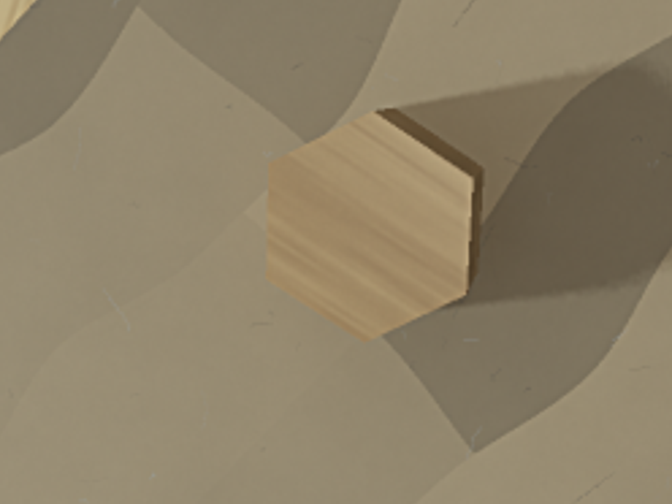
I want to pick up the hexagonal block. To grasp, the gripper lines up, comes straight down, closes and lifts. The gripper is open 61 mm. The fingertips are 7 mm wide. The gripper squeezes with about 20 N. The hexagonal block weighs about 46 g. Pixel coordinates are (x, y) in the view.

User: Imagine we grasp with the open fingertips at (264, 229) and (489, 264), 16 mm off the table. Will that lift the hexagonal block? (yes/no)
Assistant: yes
